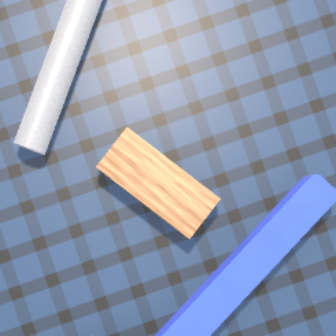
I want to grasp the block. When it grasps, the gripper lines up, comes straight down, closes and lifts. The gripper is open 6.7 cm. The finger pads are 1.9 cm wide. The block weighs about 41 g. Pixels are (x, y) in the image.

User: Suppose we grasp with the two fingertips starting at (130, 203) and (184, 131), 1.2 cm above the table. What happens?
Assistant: It's held firmly, and lifts cleanly.
